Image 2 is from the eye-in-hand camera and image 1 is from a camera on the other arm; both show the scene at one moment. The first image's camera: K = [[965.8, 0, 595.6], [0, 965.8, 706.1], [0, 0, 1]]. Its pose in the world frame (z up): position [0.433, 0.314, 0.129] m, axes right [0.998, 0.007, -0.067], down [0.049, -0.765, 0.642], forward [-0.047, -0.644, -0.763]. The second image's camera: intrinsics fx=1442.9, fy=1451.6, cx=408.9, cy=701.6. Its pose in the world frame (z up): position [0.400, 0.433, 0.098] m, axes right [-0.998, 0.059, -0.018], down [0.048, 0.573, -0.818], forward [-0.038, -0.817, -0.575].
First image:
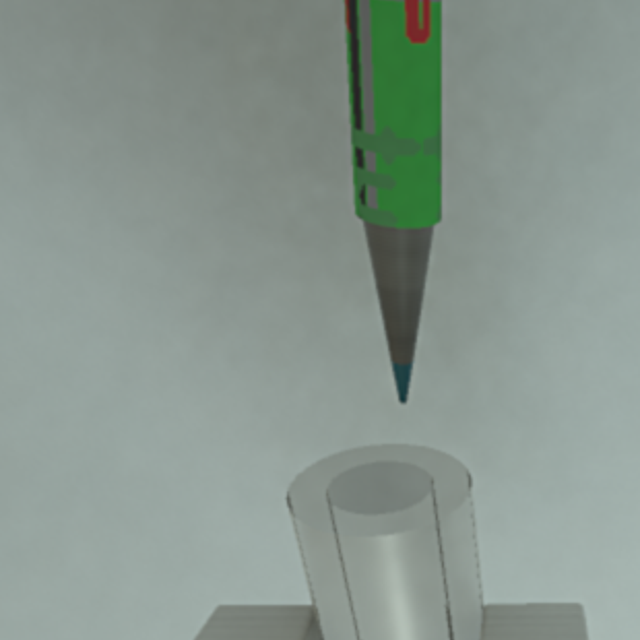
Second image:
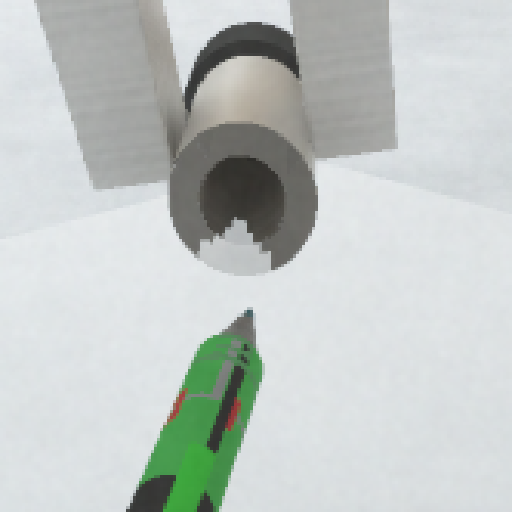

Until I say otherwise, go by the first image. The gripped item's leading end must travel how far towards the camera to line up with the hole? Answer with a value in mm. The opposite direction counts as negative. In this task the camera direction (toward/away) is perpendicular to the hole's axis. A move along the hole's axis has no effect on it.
10.7
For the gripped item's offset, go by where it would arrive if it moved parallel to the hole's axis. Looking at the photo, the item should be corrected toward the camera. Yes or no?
Yes
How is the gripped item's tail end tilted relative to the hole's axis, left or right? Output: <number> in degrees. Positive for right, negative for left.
6
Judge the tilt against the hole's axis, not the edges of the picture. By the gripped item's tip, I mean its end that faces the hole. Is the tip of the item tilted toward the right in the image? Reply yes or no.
no
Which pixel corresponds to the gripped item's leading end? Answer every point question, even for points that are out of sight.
(403, 402)
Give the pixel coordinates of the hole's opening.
(380, 487)
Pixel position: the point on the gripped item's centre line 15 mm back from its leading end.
(399, 233)
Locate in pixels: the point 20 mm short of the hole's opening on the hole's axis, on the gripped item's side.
(339, 248)
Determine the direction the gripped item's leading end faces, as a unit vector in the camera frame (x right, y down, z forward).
[-0.11, 0.75, 0.65]
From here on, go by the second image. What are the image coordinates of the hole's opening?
(242, 201)
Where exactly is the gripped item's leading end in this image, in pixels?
(250, 311)
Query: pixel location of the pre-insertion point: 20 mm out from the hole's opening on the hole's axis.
(236, 253)
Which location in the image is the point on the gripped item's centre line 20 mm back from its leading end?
(223, 381)
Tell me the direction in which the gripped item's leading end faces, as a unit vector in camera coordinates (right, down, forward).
[0.04, -0.57, 0.82]
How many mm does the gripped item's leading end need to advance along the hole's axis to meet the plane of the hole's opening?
2.7 mm
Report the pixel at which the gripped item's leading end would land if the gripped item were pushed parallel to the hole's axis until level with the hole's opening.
(250, 303)
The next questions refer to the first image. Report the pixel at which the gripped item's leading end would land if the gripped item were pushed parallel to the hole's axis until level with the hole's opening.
(406, 428)
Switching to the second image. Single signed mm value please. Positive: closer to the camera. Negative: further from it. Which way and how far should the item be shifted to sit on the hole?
10.9
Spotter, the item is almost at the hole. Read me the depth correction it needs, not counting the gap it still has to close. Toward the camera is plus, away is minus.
+10.9 mm
